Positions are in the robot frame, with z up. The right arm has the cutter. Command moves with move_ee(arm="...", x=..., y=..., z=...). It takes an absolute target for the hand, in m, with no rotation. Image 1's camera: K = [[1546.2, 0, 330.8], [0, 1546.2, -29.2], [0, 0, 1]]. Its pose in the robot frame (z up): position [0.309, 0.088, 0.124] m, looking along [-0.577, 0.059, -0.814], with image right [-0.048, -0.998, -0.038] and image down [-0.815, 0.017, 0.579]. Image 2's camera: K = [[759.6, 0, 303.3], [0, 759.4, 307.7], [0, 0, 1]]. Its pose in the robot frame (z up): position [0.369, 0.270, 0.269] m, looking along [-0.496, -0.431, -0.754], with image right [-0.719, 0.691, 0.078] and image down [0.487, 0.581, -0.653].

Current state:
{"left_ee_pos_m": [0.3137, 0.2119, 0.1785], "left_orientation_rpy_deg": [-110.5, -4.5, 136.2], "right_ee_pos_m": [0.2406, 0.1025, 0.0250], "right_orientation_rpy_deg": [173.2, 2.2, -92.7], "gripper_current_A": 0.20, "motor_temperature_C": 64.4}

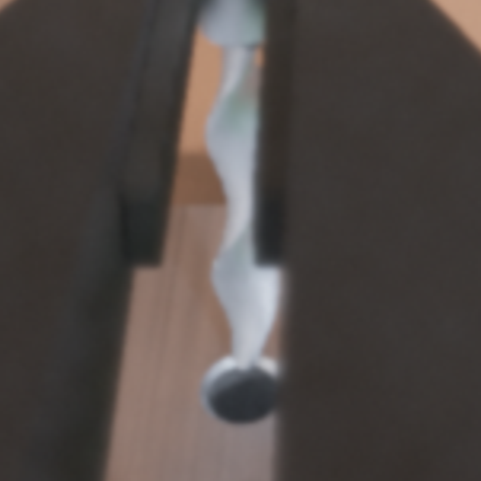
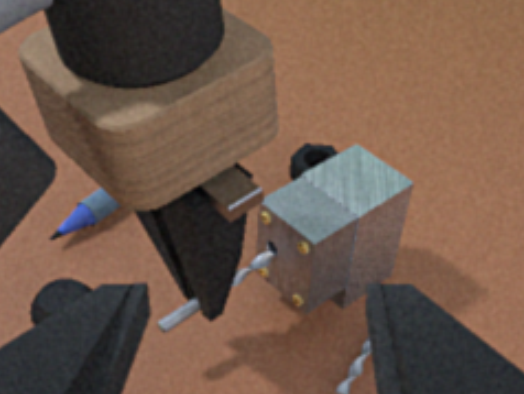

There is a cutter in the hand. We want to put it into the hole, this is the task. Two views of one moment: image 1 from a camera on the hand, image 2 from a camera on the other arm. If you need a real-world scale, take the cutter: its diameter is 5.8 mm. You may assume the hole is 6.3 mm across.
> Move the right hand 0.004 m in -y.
move_ee(arm="right", x=0.2406, y=0.0985, z=0.0250)
